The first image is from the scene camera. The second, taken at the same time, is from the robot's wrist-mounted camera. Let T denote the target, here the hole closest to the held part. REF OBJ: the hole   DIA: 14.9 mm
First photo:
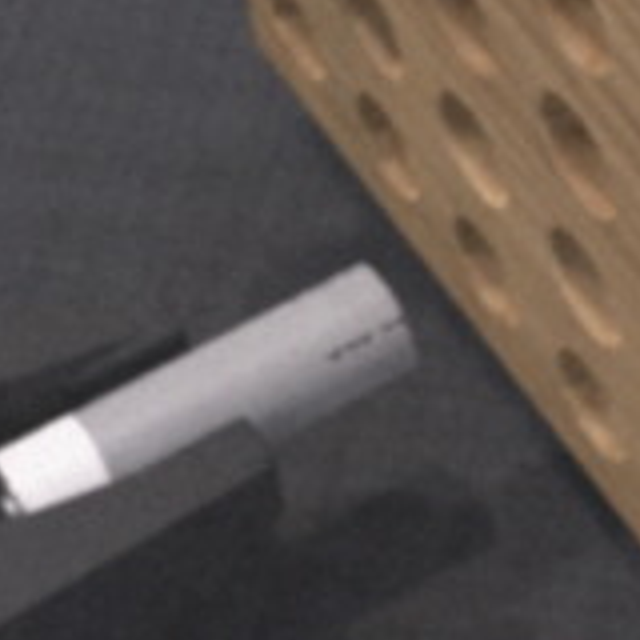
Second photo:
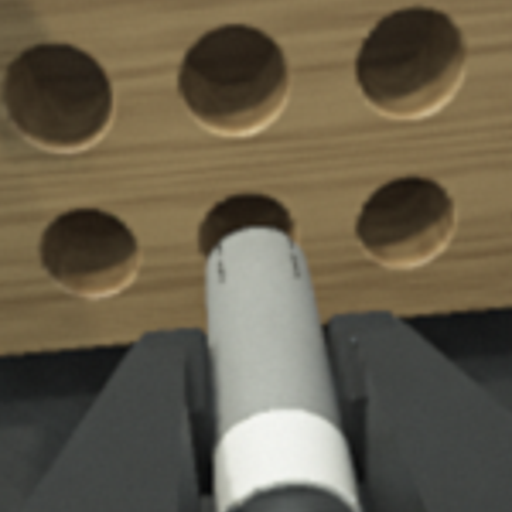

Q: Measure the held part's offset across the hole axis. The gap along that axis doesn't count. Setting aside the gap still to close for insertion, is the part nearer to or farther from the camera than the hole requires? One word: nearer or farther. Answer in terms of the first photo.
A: nearer
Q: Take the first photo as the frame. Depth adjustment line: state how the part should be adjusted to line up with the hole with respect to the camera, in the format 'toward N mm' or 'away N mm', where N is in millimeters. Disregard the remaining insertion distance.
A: away 2.1 mm
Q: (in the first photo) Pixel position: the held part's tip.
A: (389, 315)
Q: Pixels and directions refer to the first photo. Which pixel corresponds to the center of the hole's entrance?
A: (484, 270)
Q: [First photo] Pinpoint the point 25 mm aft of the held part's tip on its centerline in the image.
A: (208, 410)
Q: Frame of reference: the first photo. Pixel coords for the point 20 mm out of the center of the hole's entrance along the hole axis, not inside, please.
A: (345, 344)
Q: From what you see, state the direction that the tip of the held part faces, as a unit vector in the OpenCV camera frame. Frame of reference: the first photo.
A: [0.82, -0.44, 0.38]
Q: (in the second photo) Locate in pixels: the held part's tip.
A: (256, 273)
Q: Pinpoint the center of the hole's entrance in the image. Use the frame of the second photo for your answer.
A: (248, 239)
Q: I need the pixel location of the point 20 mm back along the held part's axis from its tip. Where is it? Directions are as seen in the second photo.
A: (267, 355)
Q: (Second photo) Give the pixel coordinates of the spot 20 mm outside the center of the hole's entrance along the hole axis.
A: (256, 309)
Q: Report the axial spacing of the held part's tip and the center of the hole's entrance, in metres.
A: 0.0140
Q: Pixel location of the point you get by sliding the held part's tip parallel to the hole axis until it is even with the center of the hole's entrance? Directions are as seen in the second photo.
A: (250, 226)
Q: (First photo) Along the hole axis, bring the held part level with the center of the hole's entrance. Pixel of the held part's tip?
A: (486, 263)
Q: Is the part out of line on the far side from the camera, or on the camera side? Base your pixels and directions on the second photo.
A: On the camera side, 2.1 mm.
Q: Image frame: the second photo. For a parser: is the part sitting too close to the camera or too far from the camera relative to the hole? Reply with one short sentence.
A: It is too close to the camera.
